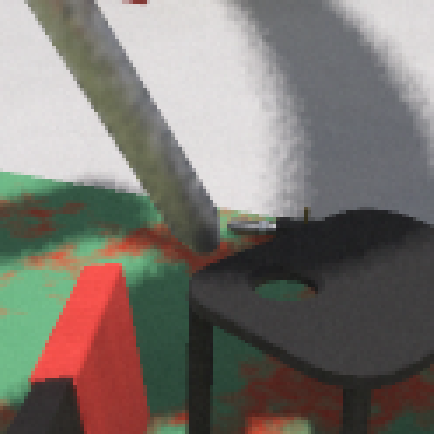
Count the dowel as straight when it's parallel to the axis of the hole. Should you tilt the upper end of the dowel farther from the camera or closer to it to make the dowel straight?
farther
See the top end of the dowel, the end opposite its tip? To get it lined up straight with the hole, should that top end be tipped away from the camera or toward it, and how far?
Away from the camera, 15 degrees.
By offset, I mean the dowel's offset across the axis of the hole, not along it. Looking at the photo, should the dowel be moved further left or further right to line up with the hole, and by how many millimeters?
Further right, 15.5 mm
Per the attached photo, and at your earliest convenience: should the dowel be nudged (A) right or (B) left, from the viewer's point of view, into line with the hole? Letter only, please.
A
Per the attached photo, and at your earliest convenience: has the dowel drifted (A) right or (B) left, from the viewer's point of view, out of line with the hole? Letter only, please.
B
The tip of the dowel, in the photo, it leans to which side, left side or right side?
right
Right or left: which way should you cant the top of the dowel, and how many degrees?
Right, 25 degrees
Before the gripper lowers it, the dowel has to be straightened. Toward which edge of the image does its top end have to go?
Right
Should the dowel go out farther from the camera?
No
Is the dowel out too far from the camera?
Yes
